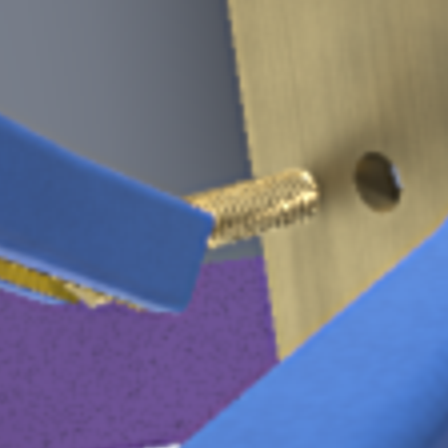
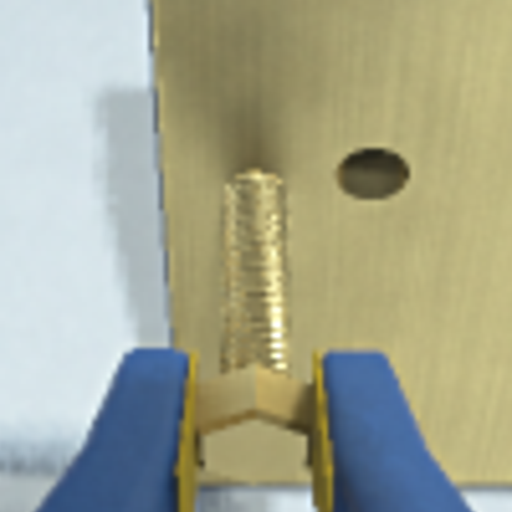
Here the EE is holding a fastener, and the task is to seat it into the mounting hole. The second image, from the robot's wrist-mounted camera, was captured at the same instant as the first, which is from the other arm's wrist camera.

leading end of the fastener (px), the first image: (300, 194)
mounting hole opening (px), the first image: (377, 182)
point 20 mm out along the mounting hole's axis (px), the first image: (268, 213)
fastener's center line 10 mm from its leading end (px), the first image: (246, 209)
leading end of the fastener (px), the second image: (256, 193)
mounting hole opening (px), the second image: (372, 174)
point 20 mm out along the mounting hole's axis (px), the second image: (381, 300)
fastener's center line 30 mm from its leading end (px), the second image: (255, 391)
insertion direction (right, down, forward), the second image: [0.00, -0.80, 0.60]
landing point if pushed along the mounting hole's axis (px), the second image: (256, 184)
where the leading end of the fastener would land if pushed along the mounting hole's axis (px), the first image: (308, 192)

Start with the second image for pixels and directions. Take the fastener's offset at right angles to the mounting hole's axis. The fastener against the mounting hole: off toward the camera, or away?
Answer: away

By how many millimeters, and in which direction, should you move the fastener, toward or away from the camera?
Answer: 1.0 mm toward the camera

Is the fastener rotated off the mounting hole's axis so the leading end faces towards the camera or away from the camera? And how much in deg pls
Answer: 0°

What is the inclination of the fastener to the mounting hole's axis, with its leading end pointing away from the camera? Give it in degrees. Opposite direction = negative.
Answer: 0
